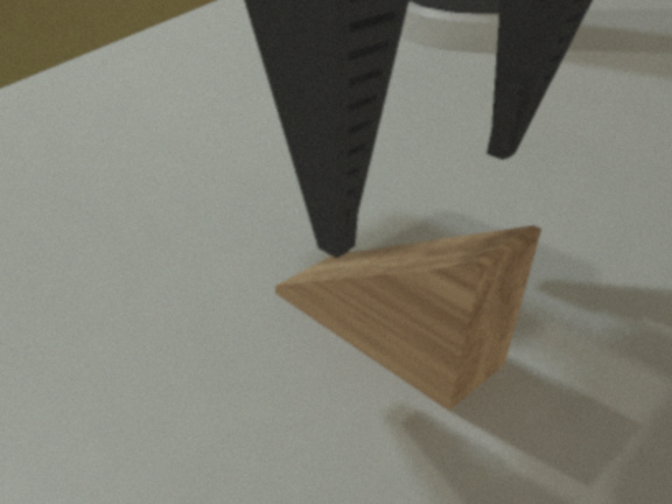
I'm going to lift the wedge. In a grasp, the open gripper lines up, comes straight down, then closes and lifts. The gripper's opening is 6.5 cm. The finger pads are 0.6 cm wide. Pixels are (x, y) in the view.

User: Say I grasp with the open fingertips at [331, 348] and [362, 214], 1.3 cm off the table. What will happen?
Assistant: It slips out of the fingers as they lift.
